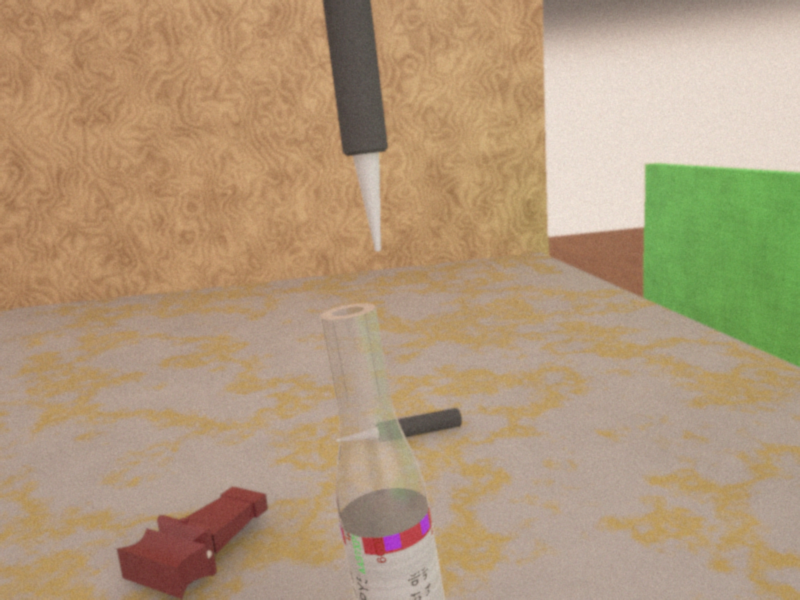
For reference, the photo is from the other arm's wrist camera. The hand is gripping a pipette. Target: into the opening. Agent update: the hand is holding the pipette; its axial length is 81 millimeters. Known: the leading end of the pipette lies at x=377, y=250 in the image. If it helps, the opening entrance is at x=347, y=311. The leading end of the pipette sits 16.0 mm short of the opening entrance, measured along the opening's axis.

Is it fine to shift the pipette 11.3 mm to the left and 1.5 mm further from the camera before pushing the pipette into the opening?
No. Swing the pipette's tail end 2° to the left, pivoting on its tip. Then make that move, and guide it straight in.

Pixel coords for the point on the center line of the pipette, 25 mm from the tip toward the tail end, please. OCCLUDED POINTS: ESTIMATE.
x=366, y=159

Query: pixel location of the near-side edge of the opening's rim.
x=348, y=315

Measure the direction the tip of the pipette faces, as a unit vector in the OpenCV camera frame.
[0.12, 0.97, 0.20]

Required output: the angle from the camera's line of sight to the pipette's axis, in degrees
83°

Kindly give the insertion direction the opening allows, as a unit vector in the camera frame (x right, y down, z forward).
[0.16, 0.96, 0.22]

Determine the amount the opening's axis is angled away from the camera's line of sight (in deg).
77°

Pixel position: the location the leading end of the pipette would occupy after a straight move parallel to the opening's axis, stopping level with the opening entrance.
x=387, y=305
